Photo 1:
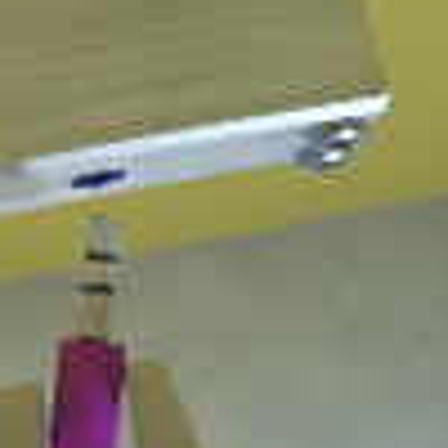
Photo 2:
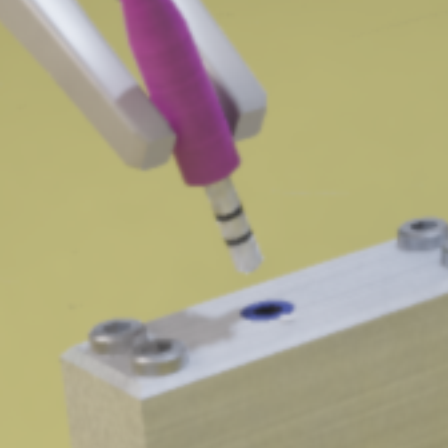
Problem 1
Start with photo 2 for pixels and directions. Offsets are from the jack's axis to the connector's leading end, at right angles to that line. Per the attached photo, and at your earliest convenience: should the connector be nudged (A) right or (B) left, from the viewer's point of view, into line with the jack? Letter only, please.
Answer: A
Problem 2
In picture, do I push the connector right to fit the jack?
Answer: Yes
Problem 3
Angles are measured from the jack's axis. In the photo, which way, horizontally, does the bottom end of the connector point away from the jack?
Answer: Right
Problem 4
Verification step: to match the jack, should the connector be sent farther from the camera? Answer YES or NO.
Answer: NO
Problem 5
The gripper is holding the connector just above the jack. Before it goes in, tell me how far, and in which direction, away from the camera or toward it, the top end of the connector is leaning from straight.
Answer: 8 degrees, toward the camera
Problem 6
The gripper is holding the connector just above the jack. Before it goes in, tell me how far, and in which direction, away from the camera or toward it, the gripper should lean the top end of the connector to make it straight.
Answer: 8 degrees, away from the camera
